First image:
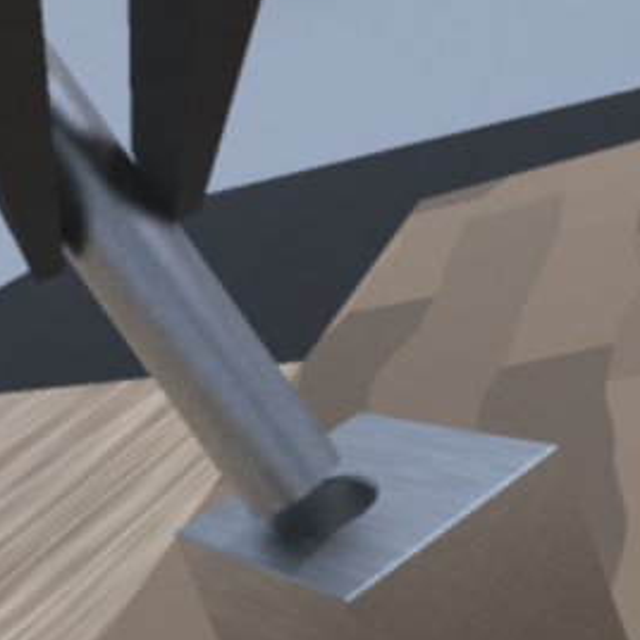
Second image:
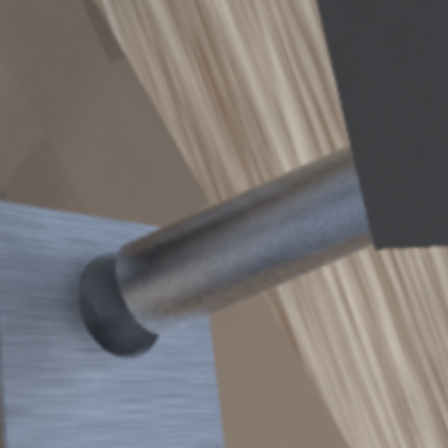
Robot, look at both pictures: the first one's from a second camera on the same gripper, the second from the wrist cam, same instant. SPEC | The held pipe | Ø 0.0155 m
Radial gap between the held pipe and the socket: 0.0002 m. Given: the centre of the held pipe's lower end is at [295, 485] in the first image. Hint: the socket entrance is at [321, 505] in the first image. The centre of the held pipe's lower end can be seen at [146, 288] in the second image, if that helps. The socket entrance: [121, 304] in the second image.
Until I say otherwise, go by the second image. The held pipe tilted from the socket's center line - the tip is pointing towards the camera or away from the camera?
towards
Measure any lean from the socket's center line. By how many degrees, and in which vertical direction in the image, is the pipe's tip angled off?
3° down
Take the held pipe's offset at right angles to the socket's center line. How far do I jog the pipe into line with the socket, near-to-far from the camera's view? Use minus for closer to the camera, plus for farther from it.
-2 mm
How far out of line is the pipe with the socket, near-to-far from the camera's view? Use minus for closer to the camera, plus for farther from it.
+2 mm
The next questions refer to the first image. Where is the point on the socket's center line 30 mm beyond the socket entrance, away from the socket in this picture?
[245, 313]
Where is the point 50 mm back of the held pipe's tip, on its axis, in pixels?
[92, 197]
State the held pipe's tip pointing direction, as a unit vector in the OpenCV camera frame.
[0.58, 0.82, -0.02]
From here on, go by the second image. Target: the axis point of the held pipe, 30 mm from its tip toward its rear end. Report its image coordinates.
[312, 216]
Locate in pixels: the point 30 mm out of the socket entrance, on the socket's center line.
[264, 251]
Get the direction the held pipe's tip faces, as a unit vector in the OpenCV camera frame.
[-0.90, 0.39, 0.20]
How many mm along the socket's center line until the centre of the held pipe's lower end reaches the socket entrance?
4 mm
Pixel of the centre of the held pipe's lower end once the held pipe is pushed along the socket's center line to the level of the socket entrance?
[129, 294]
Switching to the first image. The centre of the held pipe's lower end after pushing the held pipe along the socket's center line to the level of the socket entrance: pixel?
[305, 509]
